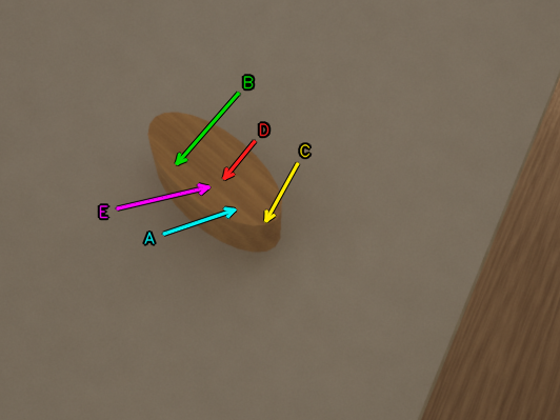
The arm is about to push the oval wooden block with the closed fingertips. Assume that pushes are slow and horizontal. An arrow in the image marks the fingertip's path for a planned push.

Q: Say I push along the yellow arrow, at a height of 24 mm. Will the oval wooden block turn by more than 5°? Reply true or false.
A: true
